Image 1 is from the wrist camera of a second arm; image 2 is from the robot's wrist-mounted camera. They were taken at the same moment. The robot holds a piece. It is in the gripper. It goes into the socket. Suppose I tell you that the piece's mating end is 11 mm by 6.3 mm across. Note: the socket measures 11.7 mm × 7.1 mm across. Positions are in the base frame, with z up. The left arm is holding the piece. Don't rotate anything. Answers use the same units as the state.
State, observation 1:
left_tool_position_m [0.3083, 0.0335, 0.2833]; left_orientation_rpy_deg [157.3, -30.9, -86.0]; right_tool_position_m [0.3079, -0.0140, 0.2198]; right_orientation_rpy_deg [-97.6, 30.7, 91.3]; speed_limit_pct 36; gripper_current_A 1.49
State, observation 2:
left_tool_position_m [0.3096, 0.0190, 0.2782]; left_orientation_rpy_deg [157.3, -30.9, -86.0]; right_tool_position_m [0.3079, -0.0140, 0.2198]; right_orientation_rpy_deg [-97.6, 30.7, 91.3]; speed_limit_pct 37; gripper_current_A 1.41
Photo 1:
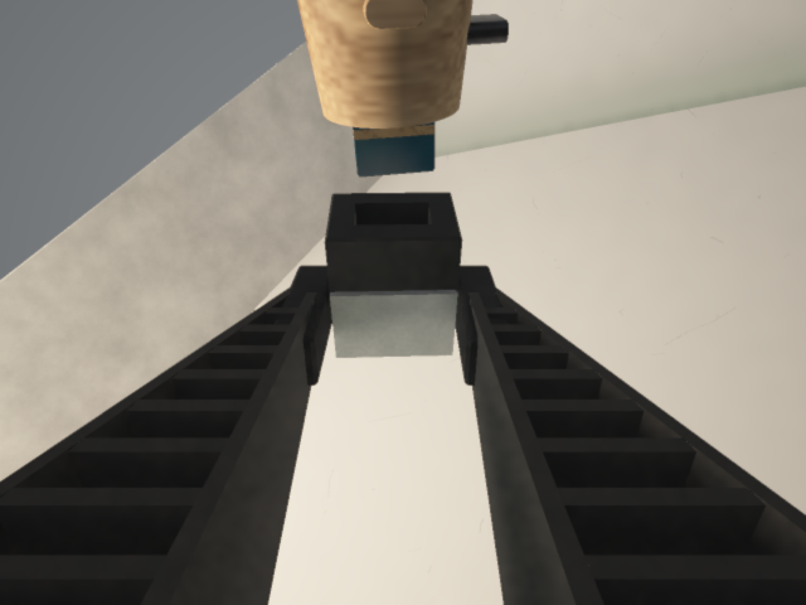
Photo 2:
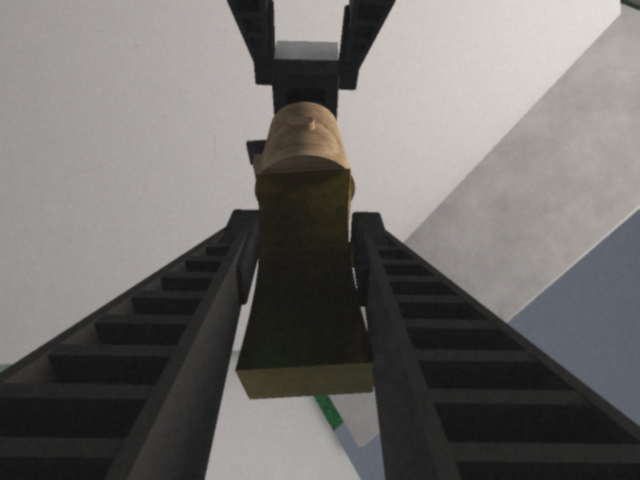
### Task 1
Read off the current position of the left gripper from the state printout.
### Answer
[0.3096, 0.0190, 0.2782]
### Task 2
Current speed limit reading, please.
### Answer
37%
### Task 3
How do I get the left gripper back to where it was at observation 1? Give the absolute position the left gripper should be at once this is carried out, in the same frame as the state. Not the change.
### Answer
[0.3083, 0.0335, 0.2833]
